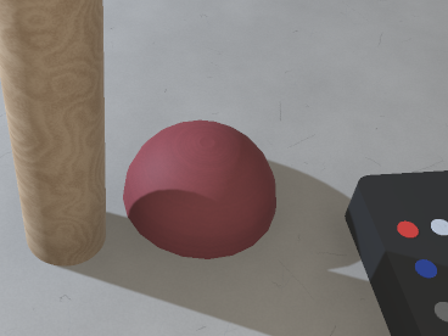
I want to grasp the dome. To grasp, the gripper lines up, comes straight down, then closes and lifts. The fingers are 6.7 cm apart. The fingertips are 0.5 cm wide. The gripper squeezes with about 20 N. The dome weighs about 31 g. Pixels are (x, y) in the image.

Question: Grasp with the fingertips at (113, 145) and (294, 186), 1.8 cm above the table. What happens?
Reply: It slips out of the fingers as they lift.
